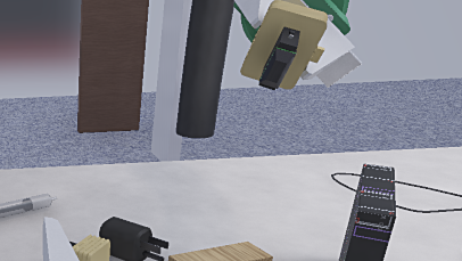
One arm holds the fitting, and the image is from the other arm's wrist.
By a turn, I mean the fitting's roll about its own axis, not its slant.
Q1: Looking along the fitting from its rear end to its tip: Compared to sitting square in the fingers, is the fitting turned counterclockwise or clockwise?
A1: Clockwise

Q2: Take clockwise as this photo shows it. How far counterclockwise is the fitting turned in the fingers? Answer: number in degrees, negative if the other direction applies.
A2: 27
